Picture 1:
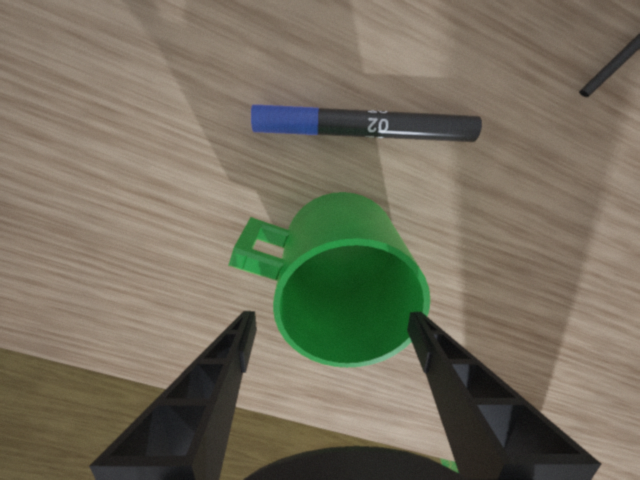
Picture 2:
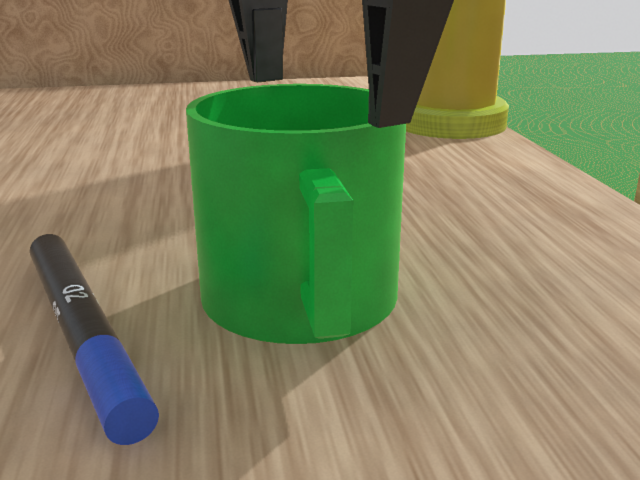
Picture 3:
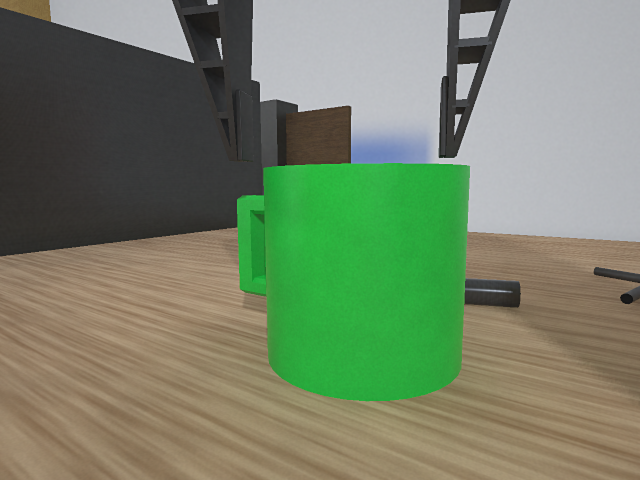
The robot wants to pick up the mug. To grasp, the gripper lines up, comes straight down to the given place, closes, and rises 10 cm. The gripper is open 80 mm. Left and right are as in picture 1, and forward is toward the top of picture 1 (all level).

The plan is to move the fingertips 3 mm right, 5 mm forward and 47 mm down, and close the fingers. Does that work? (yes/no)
no

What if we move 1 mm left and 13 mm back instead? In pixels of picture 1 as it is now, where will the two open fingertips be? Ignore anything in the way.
[256, 339] and [403, 339]

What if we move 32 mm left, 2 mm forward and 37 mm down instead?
[215, 279] and [342, 280]

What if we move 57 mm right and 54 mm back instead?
[359, 391] and [491, 391]

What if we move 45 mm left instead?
[169, 321] and [322, 321]
